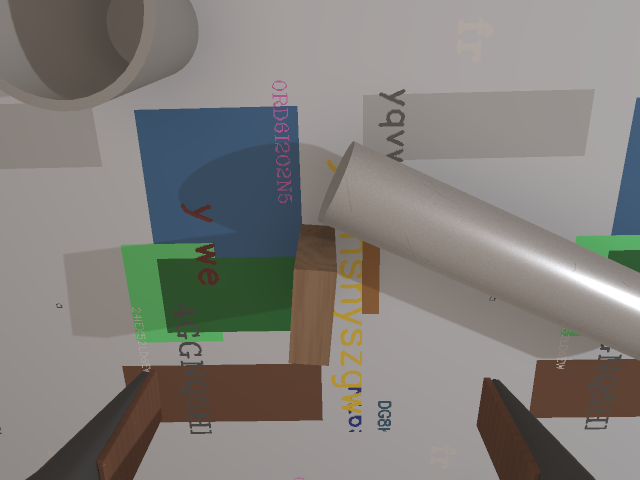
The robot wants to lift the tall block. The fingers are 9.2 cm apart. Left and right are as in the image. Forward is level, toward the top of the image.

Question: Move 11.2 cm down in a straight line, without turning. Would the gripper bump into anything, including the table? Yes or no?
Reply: Yes
